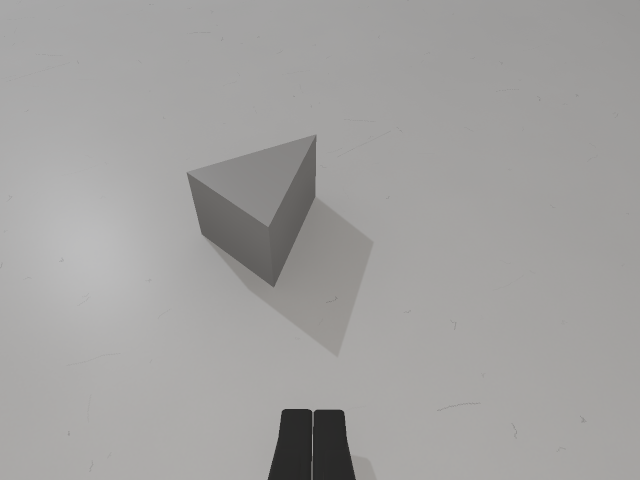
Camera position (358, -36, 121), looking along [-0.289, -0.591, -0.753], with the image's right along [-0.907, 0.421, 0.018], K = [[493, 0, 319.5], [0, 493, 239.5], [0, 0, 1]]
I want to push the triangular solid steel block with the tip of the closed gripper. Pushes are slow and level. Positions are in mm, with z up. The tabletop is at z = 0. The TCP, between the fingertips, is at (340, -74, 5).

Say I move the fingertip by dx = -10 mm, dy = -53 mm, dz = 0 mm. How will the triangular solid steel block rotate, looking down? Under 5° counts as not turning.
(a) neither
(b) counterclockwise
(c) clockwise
a
